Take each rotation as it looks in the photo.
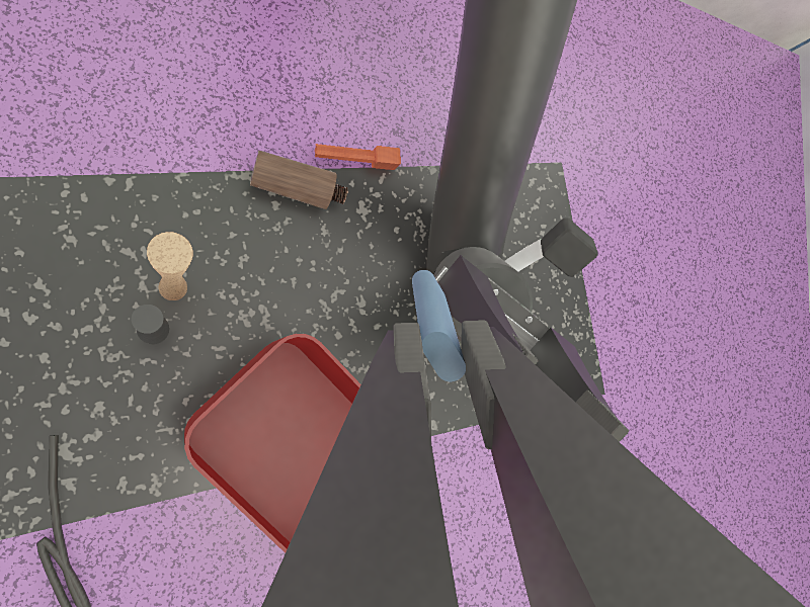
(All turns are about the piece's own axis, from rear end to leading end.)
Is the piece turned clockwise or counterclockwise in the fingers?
Counterclockwise
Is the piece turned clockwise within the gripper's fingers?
No
